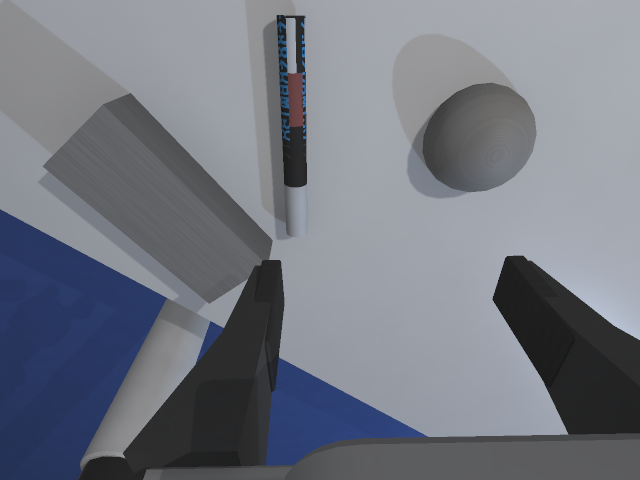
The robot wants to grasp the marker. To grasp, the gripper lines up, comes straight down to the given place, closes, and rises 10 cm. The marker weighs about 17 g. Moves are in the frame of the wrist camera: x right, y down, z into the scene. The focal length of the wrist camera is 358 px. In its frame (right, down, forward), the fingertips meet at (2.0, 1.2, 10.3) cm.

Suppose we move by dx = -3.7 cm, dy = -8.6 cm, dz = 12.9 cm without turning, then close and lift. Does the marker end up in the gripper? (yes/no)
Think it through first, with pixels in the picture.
Open fingertips: (246, 125) and (342, 123)
Their height above the table: 0.7 cm
Way in: clear.
The fingers overlap it by 0.9 cm from their tips.
Width at the pads: 1.5 cm
Once gripped, the pads press on it head-on.
Weight: about 17 g
Center of mass: (294, 141), 1.0 cm horizontally from the middle of where it's gripped
The pads can hold that.
Answer: yes

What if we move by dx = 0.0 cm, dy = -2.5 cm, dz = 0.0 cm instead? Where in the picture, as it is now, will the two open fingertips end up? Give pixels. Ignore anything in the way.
(283, 196) and (497, 193)
